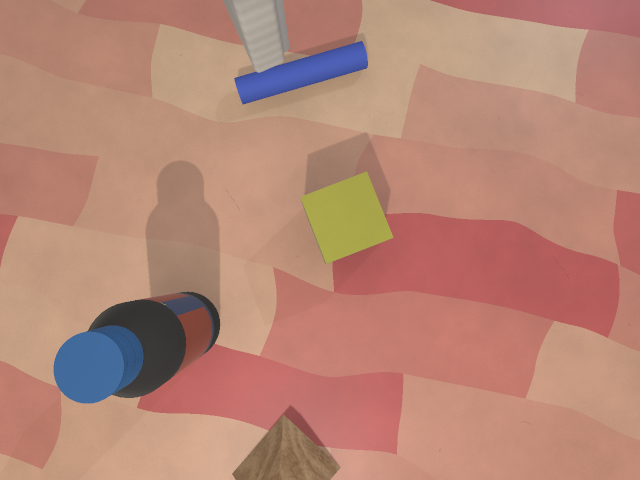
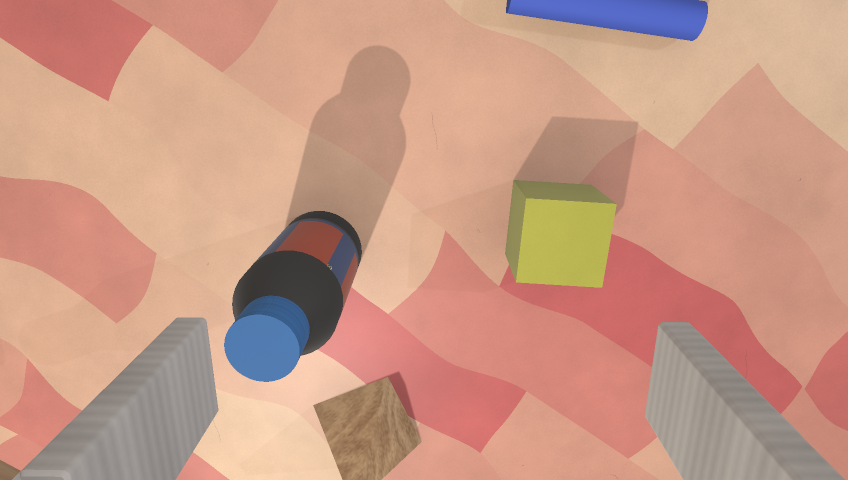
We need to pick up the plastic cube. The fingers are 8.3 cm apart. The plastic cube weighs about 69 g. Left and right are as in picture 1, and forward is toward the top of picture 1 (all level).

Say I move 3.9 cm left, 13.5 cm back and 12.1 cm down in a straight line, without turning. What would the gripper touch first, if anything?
Nothing
